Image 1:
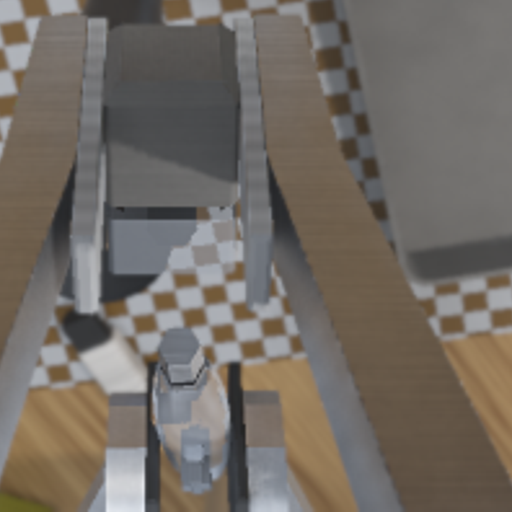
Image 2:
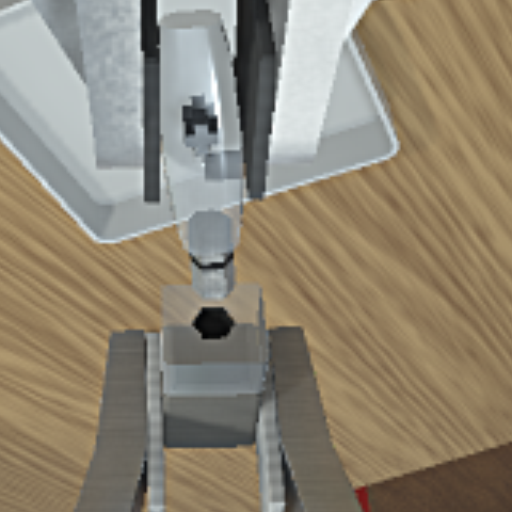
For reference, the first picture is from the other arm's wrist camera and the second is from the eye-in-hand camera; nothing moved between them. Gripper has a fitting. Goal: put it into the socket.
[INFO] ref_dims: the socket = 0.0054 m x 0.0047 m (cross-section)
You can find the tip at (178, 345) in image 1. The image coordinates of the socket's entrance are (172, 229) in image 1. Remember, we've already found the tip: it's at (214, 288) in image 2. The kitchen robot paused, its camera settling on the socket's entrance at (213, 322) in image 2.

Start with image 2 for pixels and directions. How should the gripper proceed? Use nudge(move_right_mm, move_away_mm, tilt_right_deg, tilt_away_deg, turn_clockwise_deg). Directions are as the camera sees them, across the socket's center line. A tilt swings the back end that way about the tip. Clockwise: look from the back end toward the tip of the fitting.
nudge(0.2, 4.3, 7, -16, 0)
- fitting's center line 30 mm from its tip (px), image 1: (198, 449)
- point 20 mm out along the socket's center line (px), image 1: (172, 356)
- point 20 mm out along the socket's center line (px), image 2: (220, 223)
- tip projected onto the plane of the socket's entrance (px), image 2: (210, 350)
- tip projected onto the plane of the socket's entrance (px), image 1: (178, 258)

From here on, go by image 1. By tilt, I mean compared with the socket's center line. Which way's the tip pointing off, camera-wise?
Toward the camera.

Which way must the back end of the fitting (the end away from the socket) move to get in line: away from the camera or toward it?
Toward it

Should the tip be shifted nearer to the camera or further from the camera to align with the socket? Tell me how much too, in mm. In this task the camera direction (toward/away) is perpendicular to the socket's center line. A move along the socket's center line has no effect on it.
further, 4 mm

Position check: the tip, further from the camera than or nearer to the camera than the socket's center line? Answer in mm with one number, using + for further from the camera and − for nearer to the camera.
-4
